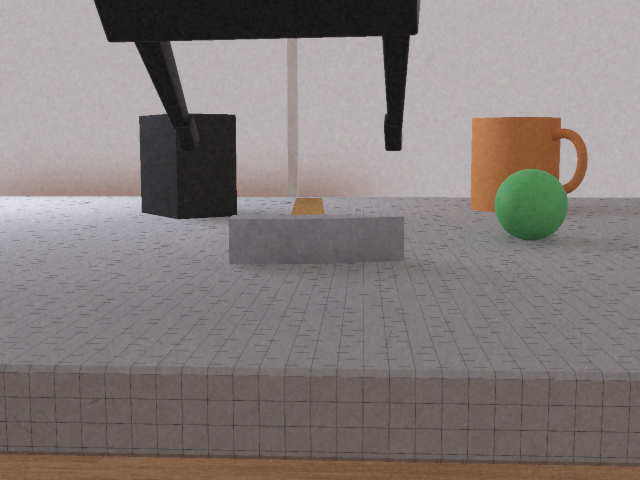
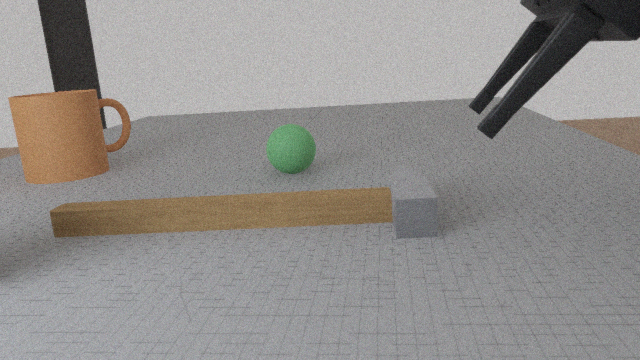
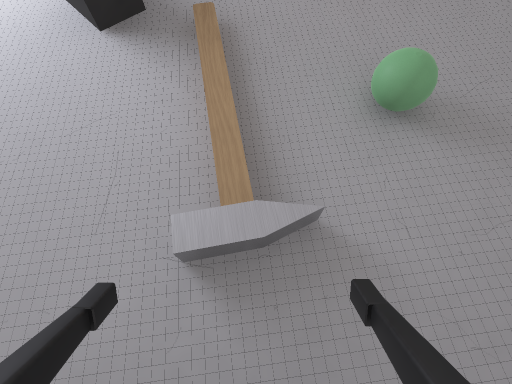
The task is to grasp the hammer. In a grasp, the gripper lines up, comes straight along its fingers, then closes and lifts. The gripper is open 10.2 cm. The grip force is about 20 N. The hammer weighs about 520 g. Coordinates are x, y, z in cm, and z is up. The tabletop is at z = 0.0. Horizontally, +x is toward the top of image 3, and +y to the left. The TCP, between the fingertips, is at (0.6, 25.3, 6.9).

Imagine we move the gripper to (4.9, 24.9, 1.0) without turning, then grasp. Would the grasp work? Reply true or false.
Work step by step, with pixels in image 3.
Open fingertips: (175, 236) and (319, 234)
Their height above the table: 1.0 cm
Way in: clear.
The fingers overlap it by 2.3 cm from their tips.
They meet a corner or a slope.
That's too steep for friction to hold.
Answer: false
